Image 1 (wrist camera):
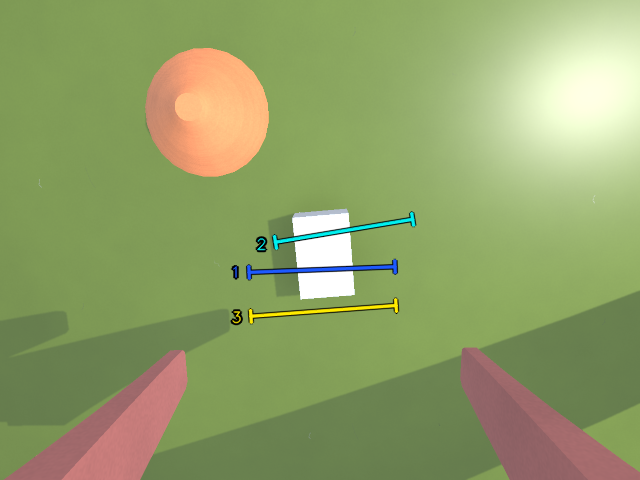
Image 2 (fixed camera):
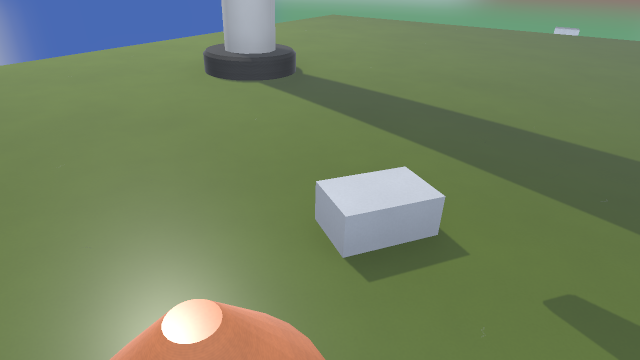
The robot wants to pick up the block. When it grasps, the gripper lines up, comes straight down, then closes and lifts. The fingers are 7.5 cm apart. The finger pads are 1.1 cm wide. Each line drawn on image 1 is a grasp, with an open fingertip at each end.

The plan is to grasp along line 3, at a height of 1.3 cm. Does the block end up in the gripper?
No.
